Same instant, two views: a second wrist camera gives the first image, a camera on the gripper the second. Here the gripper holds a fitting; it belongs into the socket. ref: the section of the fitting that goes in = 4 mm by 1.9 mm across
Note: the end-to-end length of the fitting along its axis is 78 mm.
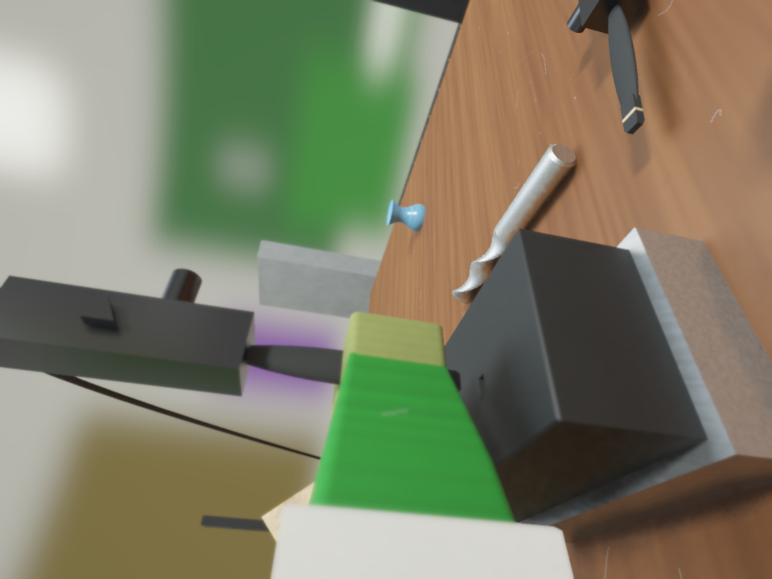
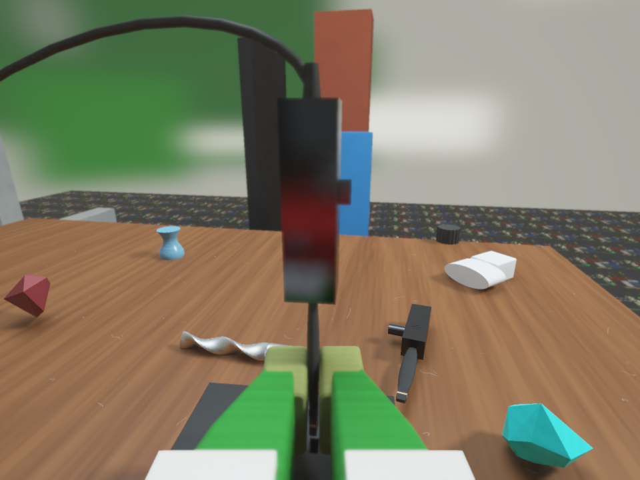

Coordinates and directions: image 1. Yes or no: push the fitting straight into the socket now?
Yes. It's lined up and straight, so slide it straight in.
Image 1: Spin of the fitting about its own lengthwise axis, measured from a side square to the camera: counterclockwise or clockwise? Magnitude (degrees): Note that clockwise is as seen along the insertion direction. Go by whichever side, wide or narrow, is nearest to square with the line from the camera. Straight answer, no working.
29° counterclockwise
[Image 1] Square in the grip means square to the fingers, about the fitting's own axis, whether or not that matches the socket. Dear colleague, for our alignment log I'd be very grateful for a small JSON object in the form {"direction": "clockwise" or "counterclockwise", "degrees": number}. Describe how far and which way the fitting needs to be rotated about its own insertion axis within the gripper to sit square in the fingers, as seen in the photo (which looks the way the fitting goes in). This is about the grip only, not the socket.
{"direction": "counterclockwise", "degrees": 6}
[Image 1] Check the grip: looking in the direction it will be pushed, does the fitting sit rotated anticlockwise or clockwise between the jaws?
It sits rotated clockwise between the jaws.
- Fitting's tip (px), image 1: [459, 383]
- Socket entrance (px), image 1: [481, 387]
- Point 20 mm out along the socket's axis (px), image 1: [378, 373]
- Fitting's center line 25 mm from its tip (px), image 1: [327, 365]
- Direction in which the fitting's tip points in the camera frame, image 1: [0.98, 0.16, 0.15]
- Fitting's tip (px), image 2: [313, 431]
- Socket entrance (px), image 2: [313, 445]
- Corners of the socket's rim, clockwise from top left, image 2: [310, 437], [319, 438], [317, 453], [307, 452]
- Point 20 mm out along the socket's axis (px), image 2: [313, 380]
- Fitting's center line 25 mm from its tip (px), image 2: [313, 346]
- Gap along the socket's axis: 0.0045 m
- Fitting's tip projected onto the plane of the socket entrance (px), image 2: [313, 444]
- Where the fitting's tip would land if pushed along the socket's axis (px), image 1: [481, 386]
